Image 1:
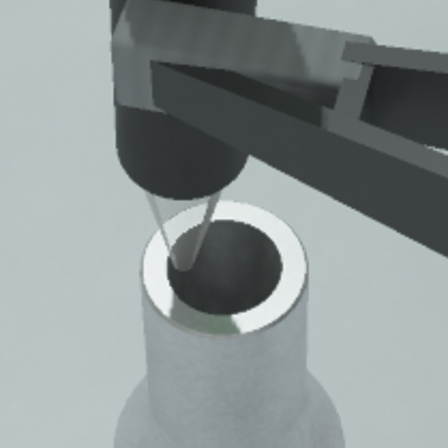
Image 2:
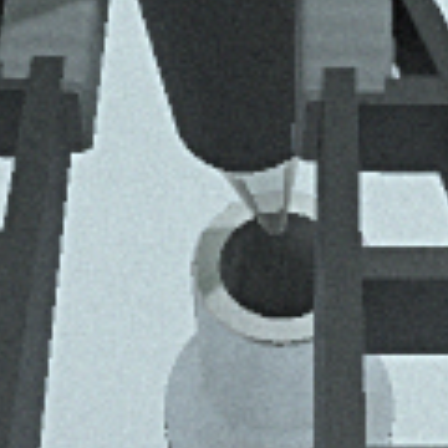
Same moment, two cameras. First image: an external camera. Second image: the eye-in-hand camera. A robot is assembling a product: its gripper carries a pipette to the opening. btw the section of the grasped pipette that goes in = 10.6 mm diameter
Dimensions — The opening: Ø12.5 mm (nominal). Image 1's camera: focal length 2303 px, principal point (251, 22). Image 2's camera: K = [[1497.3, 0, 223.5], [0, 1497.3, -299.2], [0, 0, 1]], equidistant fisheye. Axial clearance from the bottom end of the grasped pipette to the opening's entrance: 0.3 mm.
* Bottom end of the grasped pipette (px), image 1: (183, 262)
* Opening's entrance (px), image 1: (224, 266)
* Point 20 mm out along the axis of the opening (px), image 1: (221, 149)
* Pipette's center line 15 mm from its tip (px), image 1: (183, 189)
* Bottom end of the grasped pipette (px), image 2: (274, 226)
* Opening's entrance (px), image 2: (281, 264)
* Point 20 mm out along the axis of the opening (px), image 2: (282, 161)
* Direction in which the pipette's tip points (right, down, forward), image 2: [0.13, 0.72, 0.68]
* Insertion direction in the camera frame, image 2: [0.02, 0.76, 0.65]
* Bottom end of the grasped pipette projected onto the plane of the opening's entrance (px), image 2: (274, 227)
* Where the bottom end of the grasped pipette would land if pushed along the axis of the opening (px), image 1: (183, 264)
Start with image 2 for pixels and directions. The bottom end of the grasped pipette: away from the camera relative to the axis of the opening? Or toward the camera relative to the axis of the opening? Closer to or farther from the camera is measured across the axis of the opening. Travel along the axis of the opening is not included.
Away
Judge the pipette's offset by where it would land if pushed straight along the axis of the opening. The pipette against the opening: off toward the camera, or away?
away
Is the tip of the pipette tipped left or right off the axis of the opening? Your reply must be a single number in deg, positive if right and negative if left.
+6
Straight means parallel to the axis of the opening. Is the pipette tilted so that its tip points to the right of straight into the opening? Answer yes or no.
yes
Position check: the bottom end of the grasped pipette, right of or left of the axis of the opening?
Left
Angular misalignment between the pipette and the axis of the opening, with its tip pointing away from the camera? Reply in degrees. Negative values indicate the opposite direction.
+3
